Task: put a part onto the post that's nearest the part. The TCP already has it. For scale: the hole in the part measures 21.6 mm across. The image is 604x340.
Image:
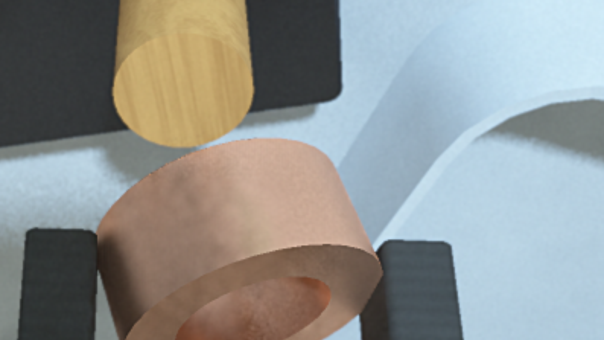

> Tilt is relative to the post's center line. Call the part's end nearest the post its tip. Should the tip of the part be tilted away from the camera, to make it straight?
Yes
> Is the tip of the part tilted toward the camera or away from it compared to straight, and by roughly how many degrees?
Toward the camera, 13.8°
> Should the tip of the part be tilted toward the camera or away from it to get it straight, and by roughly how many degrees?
Away from the camera, 13.8°
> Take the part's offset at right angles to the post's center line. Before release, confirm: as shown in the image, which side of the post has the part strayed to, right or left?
Right
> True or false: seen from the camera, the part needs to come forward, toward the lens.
True
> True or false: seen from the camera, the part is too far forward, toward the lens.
False
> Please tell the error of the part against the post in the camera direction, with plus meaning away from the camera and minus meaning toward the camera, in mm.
+6.6 mm
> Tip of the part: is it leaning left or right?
Left.
